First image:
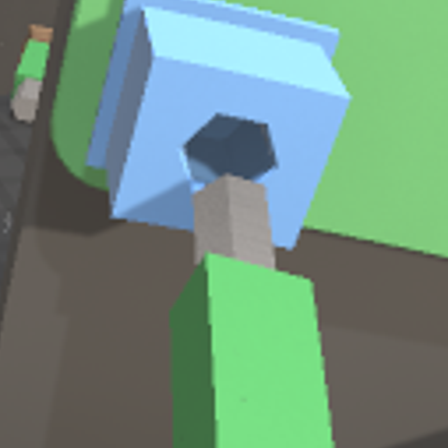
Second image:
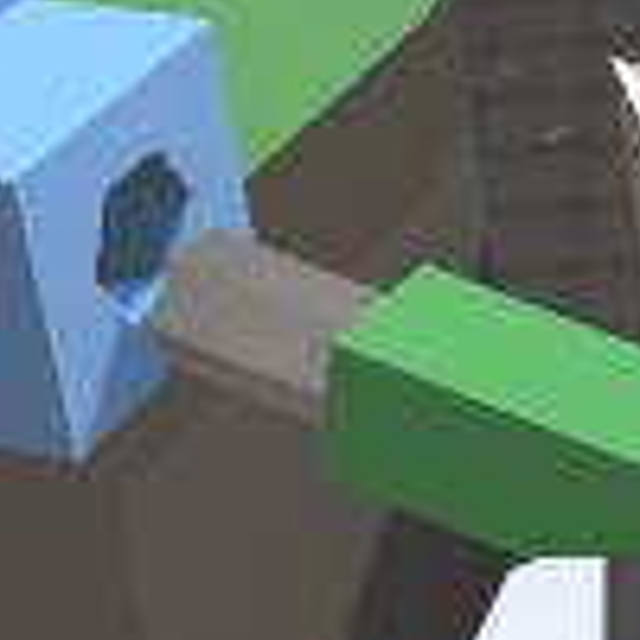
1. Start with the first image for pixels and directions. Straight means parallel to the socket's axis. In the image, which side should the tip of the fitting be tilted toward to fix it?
Left
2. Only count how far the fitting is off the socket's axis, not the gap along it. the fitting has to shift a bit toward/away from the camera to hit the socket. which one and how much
toward, 5 mm
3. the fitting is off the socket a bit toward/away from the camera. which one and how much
away, 5 mm
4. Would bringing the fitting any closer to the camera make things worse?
No
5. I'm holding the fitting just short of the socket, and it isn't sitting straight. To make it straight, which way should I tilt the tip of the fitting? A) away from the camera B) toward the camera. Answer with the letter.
A
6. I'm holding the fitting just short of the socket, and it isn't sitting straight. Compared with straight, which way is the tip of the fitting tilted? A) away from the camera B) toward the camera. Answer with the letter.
B
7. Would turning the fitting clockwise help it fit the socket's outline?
No.
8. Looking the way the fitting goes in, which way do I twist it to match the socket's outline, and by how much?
Counterclockwise, 6°
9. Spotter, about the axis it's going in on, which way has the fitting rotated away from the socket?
Clockwise
